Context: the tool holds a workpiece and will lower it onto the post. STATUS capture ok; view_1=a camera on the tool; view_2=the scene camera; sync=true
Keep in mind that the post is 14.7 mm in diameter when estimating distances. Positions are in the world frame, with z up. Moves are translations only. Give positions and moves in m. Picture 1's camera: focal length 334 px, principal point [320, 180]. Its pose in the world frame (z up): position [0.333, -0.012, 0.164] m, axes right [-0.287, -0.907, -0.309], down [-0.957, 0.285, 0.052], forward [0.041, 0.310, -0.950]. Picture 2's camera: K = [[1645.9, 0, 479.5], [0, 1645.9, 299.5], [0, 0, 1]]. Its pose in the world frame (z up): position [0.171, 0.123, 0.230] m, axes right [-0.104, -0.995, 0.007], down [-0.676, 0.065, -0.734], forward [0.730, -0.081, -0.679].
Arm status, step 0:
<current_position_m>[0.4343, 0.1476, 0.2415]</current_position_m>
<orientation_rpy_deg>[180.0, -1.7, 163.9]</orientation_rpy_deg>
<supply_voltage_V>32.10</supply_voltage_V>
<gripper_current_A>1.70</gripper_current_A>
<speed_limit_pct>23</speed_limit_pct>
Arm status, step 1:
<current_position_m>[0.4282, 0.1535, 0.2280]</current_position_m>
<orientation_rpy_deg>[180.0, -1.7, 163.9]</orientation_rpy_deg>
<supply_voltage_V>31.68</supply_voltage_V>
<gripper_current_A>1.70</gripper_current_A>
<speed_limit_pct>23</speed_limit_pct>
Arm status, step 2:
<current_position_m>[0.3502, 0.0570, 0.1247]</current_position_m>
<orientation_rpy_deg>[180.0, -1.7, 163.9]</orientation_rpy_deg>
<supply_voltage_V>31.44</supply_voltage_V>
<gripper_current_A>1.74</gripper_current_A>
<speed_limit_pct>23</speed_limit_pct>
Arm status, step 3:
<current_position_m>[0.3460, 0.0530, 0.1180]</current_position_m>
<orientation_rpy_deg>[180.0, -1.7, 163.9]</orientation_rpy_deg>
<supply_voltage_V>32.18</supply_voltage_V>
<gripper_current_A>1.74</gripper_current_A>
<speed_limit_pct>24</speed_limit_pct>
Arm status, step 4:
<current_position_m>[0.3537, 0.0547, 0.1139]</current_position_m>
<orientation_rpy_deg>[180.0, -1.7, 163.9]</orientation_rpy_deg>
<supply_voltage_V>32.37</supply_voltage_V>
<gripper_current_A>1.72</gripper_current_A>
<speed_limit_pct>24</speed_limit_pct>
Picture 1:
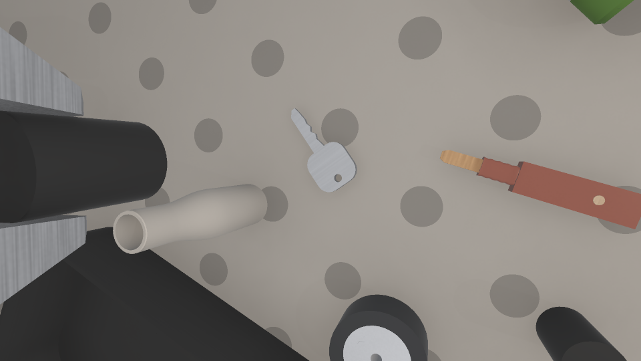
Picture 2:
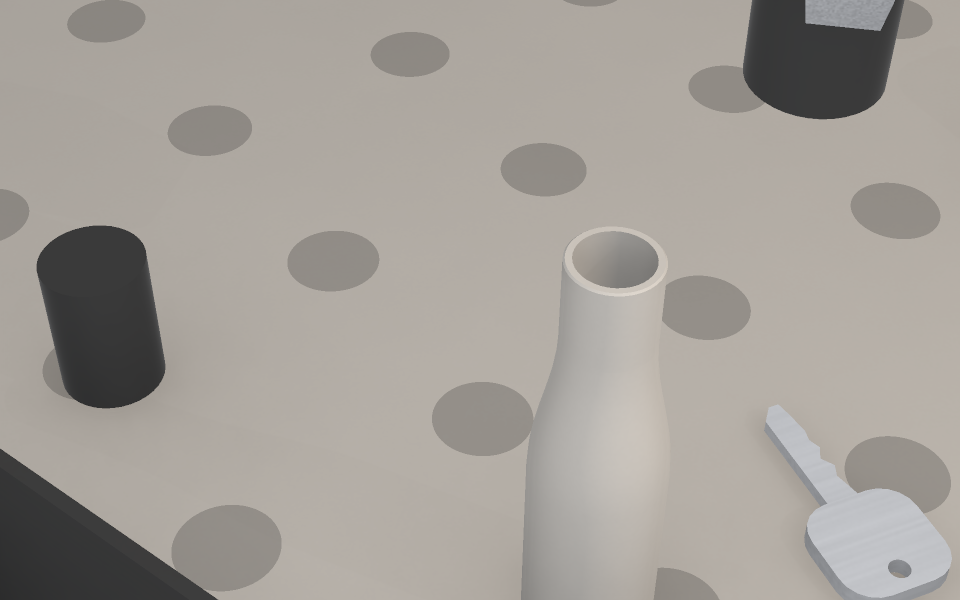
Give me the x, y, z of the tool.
[0.3537, 0.0547, 0.1139]
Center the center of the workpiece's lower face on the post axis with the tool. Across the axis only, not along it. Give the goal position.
[0.3383, 0.0842, 0.1139]
